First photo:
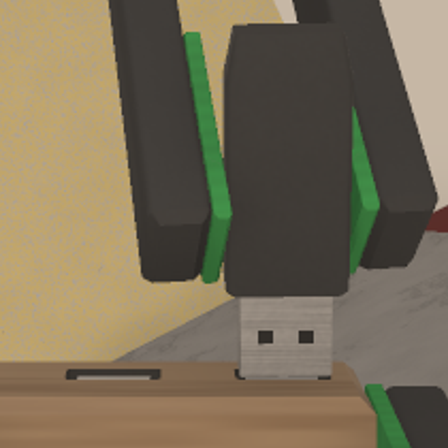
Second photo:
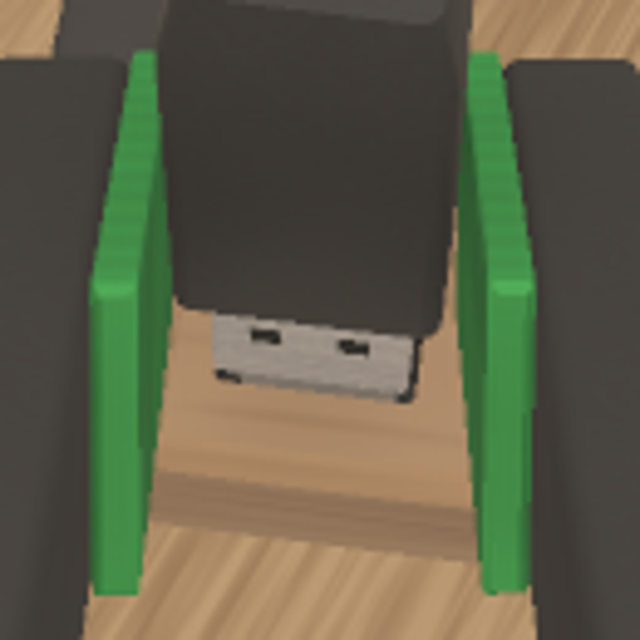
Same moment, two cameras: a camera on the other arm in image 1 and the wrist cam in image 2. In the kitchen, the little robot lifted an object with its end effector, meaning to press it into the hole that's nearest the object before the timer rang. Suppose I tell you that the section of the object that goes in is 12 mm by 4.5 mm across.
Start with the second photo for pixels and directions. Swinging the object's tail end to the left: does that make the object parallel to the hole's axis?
Yes

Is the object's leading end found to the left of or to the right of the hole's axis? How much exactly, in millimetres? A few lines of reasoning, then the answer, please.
Tip at x=314, y=348, hole at x=318, y=351
Gap along the axis ≈ 0.5 mm
Pushed straight in, it lands at x=315, y=351
Its miss has a component of 3.5 px to the left
Scale that way ≈ 16.23 px/mm
Offset = 3.5 / 16.23 = 0.2 mm
=> Left, 0.2 mm

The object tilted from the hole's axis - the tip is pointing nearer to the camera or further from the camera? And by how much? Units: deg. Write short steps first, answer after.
Tip at x=314, y=348
30 mm back along its center line: x=316, y=103
If it were straight, that would be at x=295, y=182
The difference has a component of 78.2 px further from the camera
At about 17.91 px/mm, that's 78.2 / 17.91 = 4.4 mm
Its tail end leans asin(4.4 / 30) = 8° that way, so its tip points nearer to the camera
=> Nearer, 8 deg

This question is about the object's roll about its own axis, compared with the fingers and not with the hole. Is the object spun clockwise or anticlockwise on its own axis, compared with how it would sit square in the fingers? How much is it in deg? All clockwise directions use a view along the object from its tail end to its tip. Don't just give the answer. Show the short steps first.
Across its tip, its midline runs from x=218, y=336 to x=411, y=361
Square in the fingers, that would run from x=217, y=348 to x=412, y=348
So it's rolled about 8° clockwise
=> Clockwise, 8 deg

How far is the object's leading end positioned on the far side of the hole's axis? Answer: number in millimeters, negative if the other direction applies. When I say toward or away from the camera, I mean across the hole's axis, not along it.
0.1
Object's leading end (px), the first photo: x=284, y=370
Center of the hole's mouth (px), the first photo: x=282, y=373
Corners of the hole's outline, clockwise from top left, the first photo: x=233, y=368, x=327, y=368, x=332, y=379, x=235, y=379
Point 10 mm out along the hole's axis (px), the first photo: x=283, y=299
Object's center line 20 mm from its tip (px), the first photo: x=285, y=226
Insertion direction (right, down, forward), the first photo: [0.00, 0.99, 0.11]
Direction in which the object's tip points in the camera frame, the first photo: [0.01, 0.97, 0.26]
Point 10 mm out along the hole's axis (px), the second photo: x=313, y=302
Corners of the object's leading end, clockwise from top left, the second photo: x=224, y=303, x=416, y=327, x=406, y=395, x=212, y=370
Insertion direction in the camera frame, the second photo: [0.00, 0.51, 0.86]
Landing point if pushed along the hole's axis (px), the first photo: x=284, y=373
